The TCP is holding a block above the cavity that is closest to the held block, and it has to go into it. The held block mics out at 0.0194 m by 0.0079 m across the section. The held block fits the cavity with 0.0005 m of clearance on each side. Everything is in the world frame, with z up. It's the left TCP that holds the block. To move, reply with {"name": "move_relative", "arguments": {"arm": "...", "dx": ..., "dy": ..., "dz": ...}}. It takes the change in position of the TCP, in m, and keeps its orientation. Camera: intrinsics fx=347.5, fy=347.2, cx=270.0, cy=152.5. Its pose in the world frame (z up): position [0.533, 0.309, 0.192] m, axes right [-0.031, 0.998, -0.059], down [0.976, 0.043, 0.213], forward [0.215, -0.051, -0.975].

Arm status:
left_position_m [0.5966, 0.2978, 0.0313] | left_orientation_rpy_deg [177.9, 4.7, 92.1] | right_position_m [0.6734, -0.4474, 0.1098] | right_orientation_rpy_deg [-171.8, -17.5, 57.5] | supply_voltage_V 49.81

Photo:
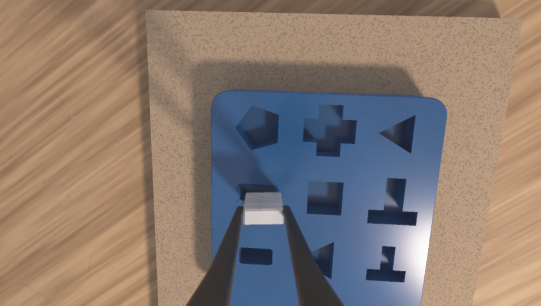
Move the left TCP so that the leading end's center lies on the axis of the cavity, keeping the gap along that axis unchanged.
{"name": "move_relative", "arguments": {"arm": "left", "dx": -0.0011, "dy": -0.0036, "dz": 0.0000}}
